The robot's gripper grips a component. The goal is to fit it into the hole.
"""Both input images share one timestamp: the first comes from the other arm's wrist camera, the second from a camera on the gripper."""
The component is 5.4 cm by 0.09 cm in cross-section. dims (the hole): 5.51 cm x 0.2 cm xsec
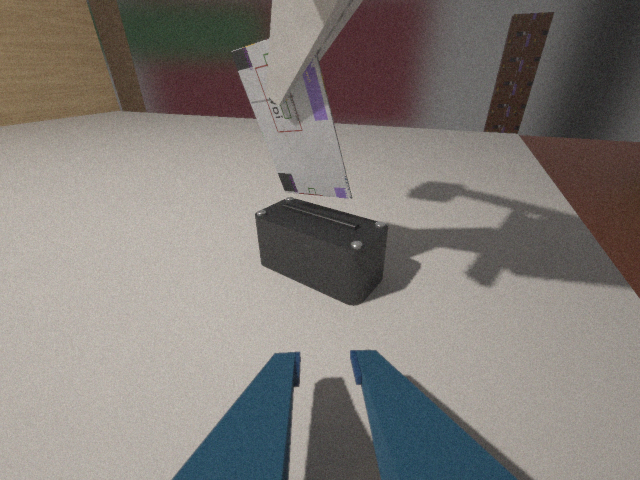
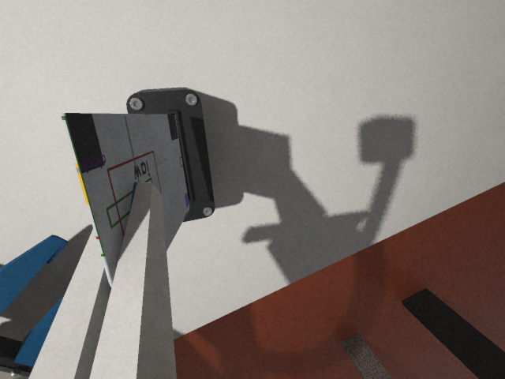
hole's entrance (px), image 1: (318,213)
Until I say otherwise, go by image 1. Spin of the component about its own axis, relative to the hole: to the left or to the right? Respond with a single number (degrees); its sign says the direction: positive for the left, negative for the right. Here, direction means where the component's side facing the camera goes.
+0.3
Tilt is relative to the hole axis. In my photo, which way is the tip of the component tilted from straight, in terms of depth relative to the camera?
Away from the camera
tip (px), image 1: (316,195)
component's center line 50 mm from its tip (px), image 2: (151,190)
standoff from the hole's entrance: 12.3 mm
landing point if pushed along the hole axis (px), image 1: (316,212)
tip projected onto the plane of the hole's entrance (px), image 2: (181,158)
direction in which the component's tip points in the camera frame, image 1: [0.27, 0.77, 0.57]
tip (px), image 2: (182,164)
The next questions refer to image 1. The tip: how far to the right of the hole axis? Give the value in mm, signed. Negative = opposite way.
-1.2
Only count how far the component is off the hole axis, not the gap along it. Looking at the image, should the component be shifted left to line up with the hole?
No
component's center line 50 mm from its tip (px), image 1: (290,116)
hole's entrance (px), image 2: (181,160)
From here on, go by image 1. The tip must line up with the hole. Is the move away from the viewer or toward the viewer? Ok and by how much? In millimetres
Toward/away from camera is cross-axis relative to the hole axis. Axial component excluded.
toward, 0.9 mm
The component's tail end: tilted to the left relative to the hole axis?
yes
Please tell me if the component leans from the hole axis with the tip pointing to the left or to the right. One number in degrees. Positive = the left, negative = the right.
-15.2
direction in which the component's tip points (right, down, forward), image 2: [-0.05, -0.29, 0.96]
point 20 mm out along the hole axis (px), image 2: (183,171)
